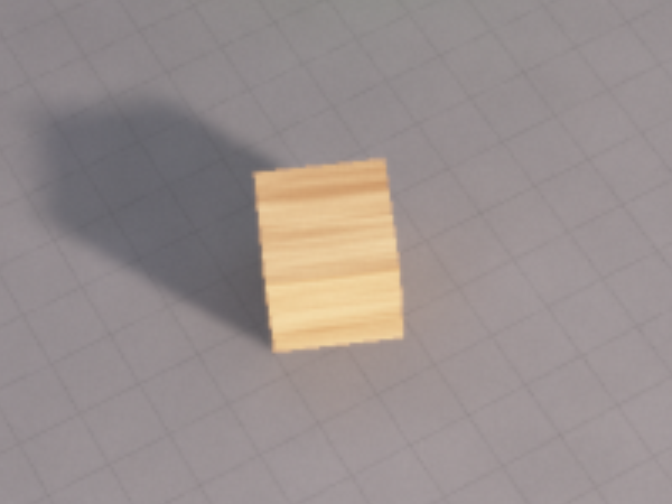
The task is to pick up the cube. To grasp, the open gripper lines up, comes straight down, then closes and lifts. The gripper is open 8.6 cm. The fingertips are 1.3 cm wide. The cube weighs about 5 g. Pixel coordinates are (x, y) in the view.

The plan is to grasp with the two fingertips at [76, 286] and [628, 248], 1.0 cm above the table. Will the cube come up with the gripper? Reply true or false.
true
